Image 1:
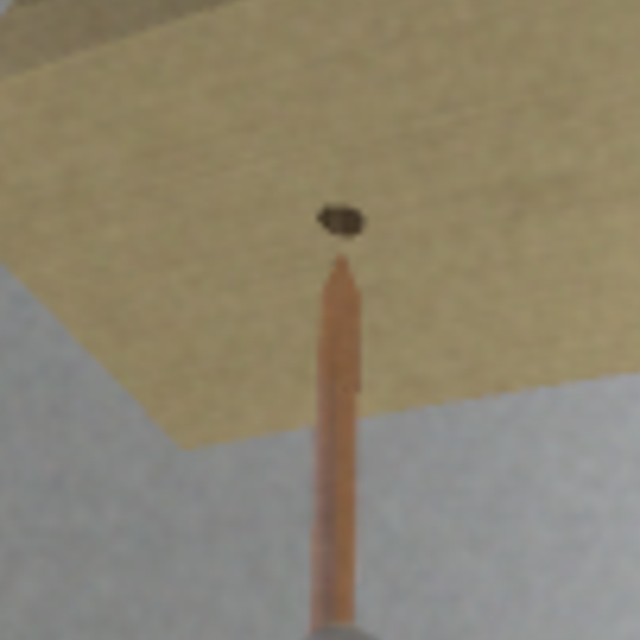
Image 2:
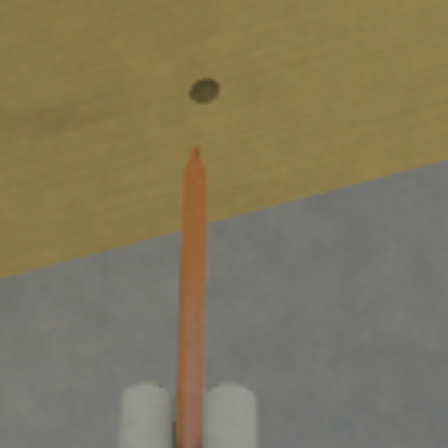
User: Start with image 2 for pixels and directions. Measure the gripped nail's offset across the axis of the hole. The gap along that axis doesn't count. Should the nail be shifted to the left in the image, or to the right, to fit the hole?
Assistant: It should be shifted to the right.

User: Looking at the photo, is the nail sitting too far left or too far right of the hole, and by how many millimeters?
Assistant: Too far left, 2.4 mm

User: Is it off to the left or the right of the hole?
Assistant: left

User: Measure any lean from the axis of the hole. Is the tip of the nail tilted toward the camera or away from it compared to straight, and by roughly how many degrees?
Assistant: Away from the camera, 2.3°

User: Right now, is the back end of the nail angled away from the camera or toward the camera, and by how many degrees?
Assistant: Toward the camera, 2.3 degrees

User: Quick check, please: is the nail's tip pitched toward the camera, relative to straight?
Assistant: No

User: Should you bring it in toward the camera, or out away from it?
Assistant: In toward the camera

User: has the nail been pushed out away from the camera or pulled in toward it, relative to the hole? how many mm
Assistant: pushed out away from the camera, 1.6 mm

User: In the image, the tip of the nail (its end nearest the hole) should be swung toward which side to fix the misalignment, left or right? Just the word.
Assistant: left

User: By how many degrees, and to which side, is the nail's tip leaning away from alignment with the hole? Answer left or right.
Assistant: 11.8 degrees, right
